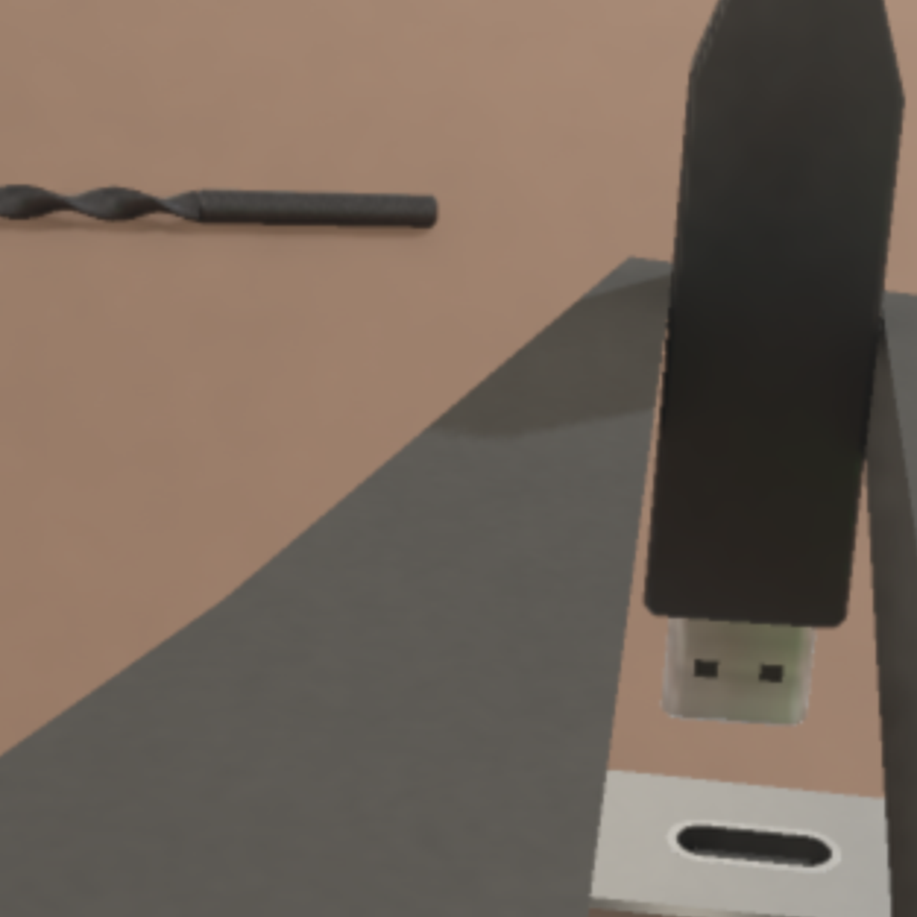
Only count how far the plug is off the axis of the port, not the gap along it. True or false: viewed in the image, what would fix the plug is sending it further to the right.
True

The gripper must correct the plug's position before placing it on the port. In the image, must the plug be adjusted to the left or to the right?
To the right

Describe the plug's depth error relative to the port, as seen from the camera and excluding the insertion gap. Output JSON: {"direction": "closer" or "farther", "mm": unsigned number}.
{"direction": "farther", "mm": 1.4}

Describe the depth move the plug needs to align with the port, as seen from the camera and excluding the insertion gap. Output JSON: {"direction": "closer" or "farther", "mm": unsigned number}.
{"direction": "closer", "mm": 1.4}

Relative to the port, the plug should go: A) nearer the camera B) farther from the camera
A

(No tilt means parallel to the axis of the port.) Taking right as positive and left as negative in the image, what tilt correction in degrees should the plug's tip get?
-3°

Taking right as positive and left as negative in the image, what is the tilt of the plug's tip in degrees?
3°

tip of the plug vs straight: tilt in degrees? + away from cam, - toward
-2°

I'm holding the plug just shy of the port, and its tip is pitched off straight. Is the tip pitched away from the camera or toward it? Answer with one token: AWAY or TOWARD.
TOWARD

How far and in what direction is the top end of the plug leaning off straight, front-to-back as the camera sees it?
2° away from the camera
